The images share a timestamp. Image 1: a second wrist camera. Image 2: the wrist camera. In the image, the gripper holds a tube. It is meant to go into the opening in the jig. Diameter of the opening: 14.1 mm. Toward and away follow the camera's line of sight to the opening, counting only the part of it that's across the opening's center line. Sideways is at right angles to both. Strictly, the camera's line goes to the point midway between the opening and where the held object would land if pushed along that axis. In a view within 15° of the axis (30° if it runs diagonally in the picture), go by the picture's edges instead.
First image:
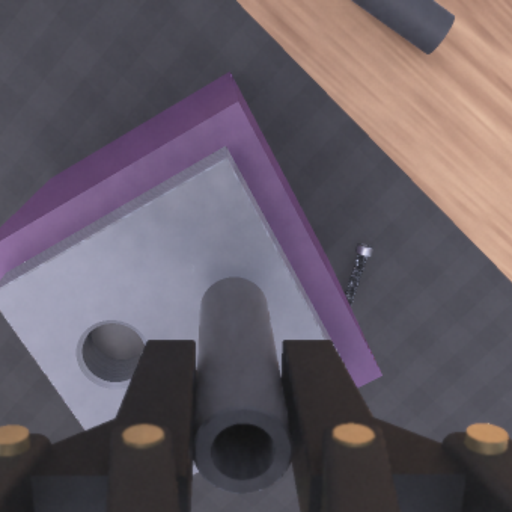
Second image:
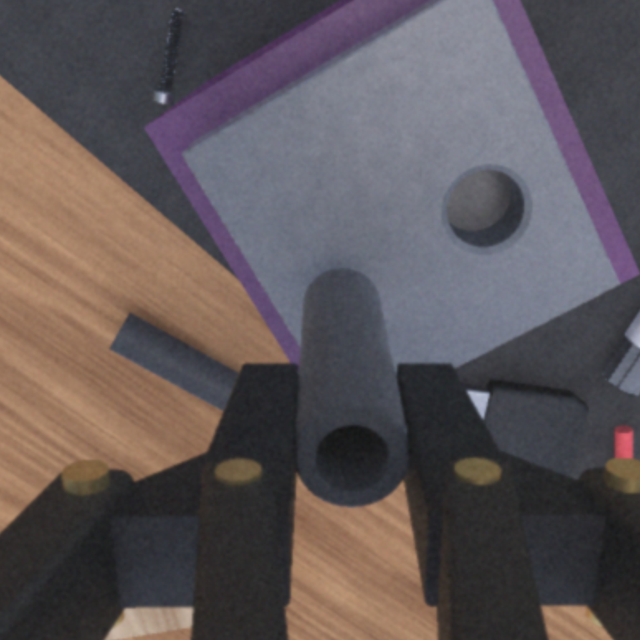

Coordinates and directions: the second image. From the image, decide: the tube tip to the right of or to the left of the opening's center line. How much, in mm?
30 mm left
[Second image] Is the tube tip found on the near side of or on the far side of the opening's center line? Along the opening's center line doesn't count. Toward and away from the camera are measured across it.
far side
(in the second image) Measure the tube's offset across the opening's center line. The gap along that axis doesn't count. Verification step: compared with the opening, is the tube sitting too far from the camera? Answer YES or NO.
YES
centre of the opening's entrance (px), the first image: [113, 355]
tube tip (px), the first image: [234, 309]
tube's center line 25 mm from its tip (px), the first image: [237, 359]
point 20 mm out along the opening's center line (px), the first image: [101, 394]
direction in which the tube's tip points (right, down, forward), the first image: [-0.01, -0.40, 0.92]
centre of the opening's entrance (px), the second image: [486, 210]
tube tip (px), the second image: [341, 306]
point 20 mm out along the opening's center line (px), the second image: [508, 237]
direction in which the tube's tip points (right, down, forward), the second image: [-0.01, -0.40, 0.92]
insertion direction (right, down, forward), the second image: [-0.01, -0.40, 0.92]
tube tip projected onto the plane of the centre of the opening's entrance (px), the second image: [340, 287]
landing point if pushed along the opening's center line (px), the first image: [232, 292]
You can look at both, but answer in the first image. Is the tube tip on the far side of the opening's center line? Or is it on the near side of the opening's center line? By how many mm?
18 mm to the near side
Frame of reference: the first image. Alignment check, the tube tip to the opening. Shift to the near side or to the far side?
far side
